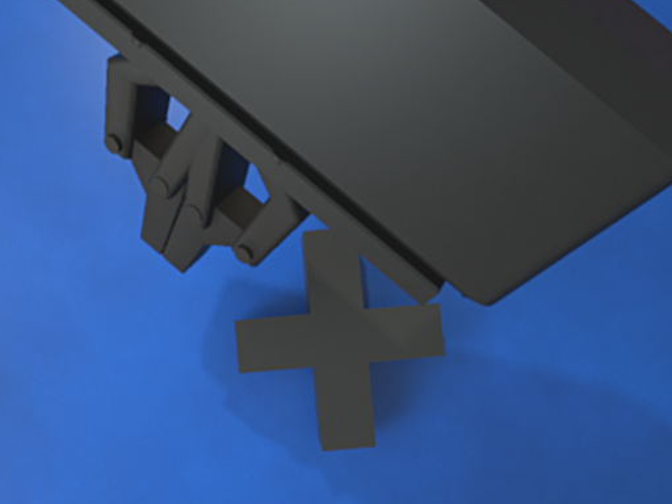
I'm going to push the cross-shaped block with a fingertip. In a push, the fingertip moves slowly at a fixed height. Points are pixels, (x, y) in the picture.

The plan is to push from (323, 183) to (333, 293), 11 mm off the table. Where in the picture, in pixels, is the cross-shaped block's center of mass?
(336, 337)

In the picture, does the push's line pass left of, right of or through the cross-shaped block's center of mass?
Through it

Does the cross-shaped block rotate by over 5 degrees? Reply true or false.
false
